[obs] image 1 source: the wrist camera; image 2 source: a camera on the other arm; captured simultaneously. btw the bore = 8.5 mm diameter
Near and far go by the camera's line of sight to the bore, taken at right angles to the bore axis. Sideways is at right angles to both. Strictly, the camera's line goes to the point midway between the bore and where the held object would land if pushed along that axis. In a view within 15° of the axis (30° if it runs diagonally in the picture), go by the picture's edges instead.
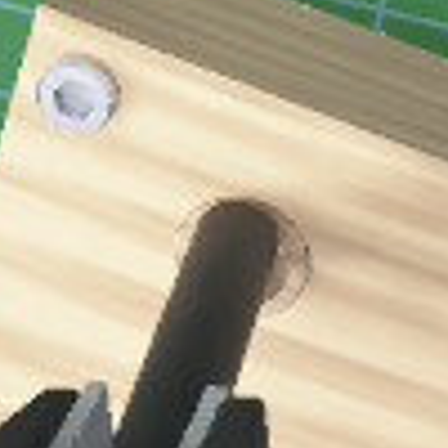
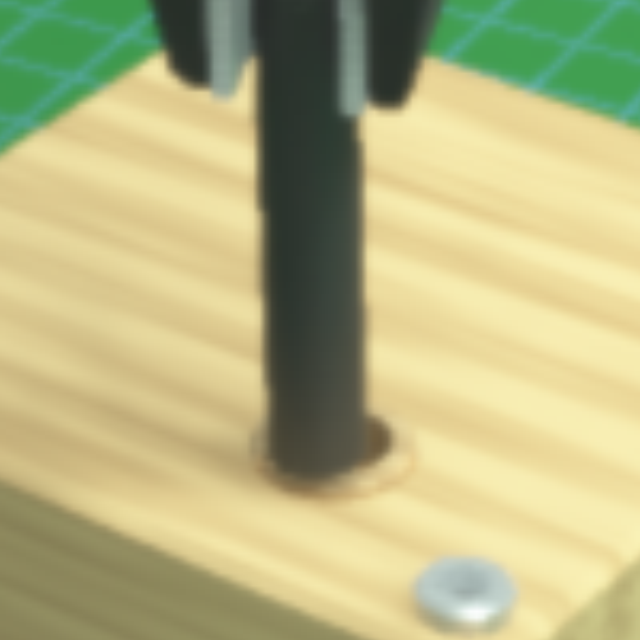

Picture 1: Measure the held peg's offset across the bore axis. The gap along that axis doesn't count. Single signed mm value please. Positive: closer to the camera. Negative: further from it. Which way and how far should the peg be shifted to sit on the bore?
-3

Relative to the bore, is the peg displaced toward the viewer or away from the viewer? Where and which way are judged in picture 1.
Toward the viewer

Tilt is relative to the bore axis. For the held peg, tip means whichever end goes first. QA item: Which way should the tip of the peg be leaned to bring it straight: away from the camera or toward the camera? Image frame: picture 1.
The tip should be leaned 2° toward the camera.
